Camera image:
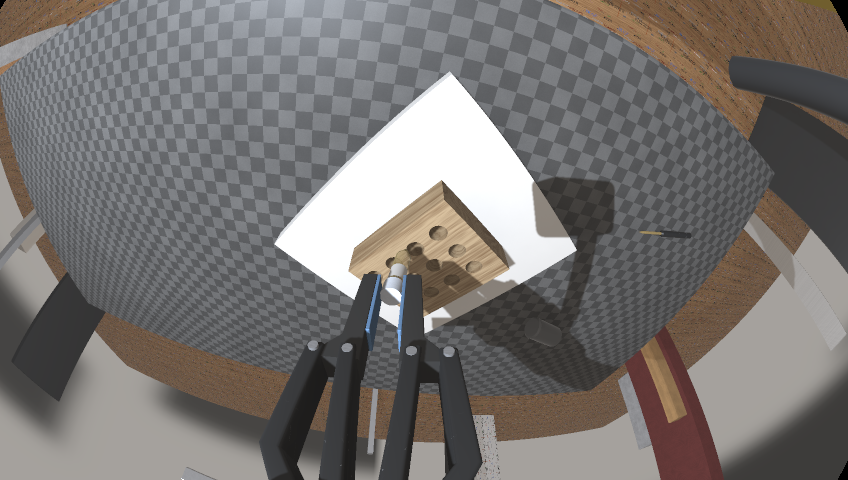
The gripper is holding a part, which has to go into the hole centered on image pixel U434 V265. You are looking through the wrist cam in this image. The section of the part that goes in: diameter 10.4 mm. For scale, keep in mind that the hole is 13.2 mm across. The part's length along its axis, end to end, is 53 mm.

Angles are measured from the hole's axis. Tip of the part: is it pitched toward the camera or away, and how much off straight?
Away, 12°

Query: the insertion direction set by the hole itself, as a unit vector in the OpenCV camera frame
[0.01, -0.64, 0.77]

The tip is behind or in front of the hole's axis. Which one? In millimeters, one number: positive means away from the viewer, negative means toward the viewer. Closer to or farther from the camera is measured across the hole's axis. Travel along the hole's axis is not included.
-21

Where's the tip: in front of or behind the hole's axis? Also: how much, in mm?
21 mm in front

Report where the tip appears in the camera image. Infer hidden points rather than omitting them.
[405, 250]

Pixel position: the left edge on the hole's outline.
[425, 265]

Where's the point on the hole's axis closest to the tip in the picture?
[434, 271]

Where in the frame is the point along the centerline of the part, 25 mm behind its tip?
[399, 269]

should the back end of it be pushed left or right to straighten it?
right

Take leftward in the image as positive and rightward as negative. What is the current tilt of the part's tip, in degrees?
-6°

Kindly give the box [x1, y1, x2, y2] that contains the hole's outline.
[425, 259, 443, 271]

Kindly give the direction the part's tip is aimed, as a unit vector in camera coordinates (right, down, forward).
[0.12, -0.47, 0.88]

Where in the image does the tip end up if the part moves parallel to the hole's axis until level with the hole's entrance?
[405, 244]
